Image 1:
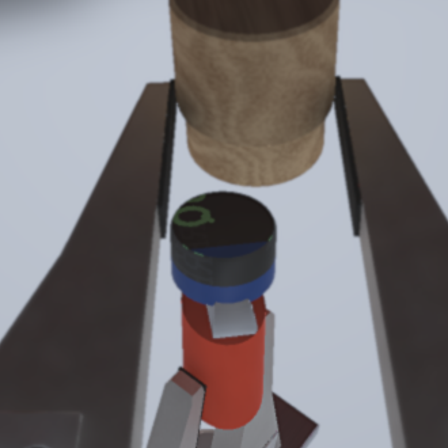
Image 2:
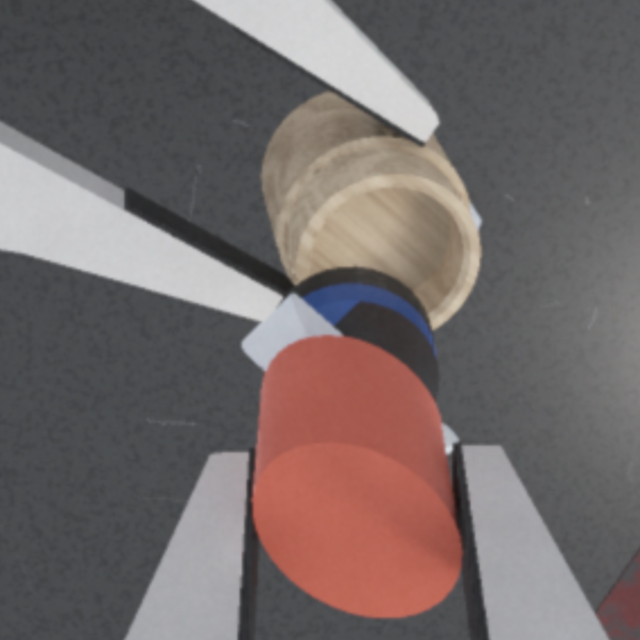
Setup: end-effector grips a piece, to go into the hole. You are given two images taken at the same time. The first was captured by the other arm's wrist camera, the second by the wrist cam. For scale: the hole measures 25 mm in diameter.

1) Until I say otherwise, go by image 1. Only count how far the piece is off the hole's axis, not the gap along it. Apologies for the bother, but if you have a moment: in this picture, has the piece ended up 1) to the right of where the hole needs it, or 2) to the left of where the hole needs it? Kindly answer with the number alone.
2

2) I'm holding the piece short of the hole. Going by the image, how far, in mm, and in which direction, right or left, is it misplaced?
7.6 mm, left

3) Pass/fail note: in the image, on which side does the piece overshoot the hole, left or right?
Left

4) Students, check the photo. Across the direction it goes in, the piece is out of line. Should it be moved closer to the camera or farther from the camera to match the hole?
Farther

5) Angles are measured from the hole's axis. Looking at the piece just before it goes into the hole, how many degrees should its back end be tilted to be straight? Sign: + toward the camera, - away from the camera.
-9°

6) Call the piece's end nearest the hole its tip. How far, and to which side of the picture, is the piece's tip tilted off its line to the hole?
2° to the right

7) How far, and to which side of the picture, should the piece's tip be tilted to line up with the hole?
2° to the left
